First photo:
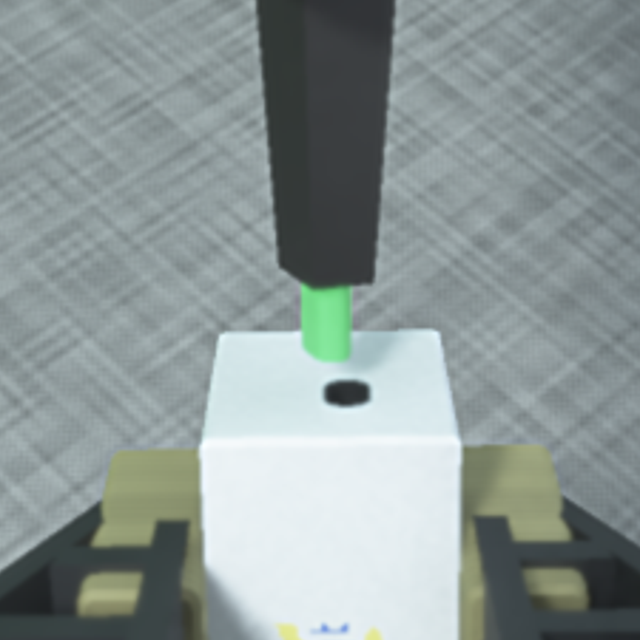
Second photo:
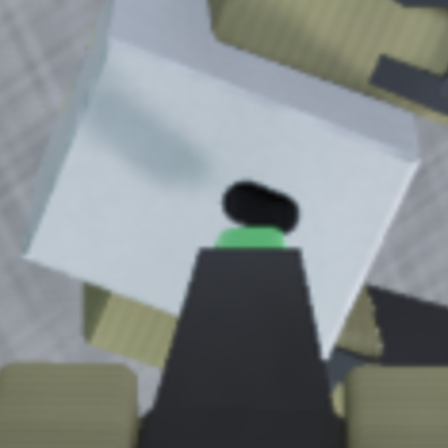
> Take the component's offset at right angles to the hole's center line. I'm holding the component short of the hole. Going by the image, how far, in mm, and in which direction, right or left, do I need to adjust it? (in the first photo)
1.4 mm, right
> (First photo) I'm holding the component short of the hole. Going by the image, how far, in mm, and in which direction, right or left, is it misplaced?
1.4 mm, left
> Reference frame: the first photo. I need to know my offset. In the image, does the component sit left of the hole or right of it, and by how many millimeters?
Left of it, 1.4 mm
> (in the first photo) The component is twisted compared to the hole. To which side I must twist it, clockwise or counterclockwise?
Clockwise
